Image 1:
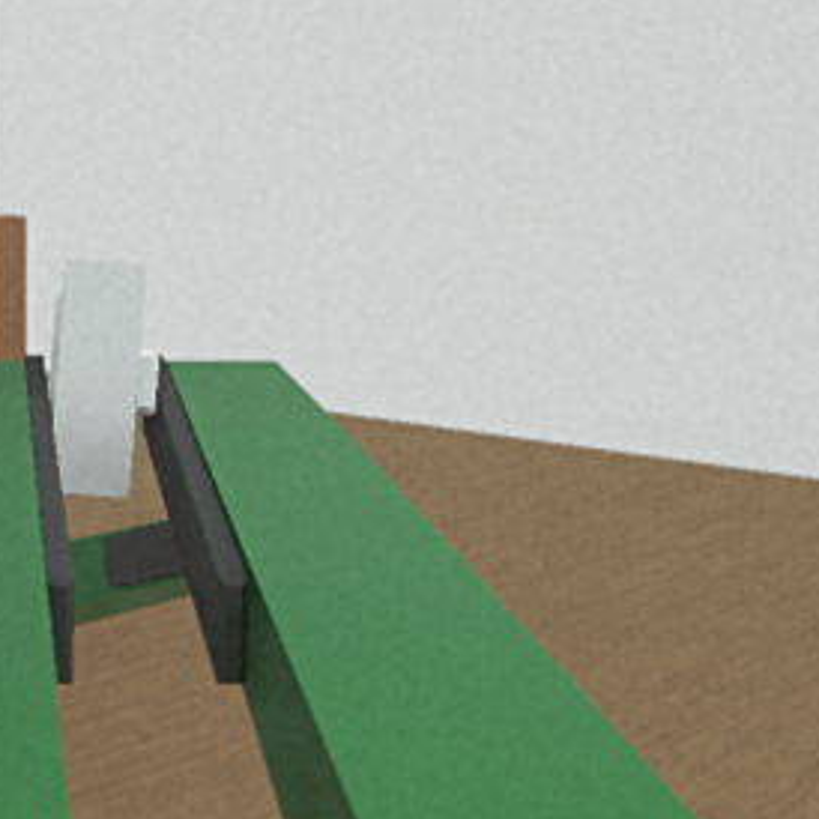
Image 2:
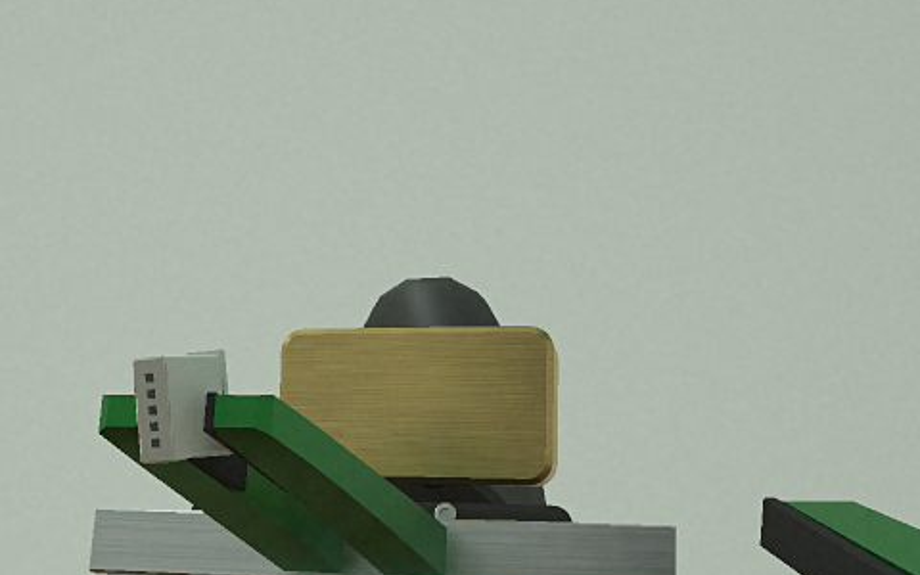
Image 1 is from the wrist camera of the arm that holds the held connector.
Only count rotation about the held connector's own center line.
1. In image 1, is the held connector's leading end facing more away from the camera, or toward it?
away
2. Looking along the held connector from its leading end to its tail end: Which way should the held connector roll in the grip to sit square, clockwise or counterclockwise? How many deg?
5° clockwise
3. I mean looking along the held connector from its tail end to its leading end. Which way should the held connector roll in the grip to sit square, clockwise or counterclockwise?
counterclockwise
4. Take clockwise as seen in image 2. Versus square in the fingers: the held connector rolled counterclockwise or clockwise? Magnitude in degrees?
5° counterclockwise
